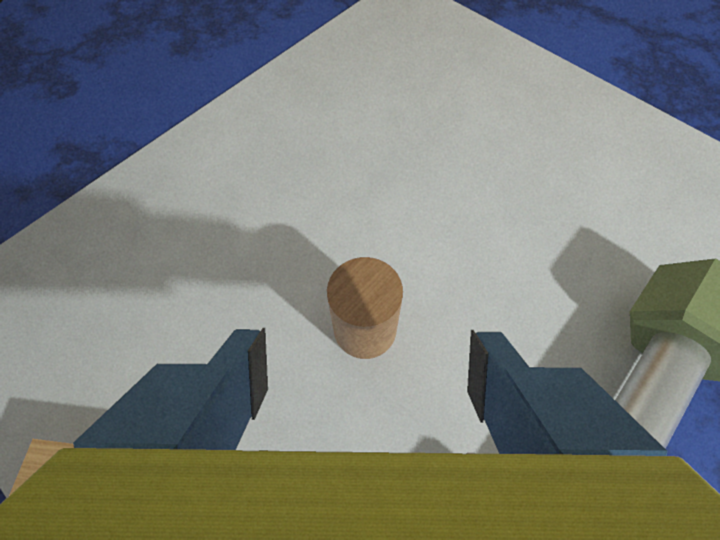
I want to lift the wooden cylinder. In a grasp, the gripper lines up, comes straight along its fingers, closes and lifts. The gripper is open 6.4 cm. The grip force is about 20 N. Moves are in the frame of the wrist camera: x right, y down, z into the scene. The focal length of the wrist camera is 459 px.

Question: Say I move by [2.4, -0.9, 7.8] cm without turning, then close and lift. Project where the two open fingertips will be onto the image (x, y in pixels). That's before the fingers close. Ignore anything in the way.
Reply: [347, 309] and [479, 310]

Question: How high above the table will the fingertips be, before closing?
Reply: 2.2 cm

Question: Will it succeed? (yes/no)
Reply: no

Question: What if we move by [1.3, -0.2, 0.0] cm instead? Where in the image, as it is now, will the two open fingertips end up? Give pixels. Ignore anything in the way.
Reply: [307, 351] and [508, 353]

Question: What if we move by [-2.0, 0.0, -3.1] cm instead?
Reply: [164, 382] and [418, 385]

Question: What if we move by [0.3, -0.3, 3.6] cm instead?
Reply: [293, 334] and [455, 336]
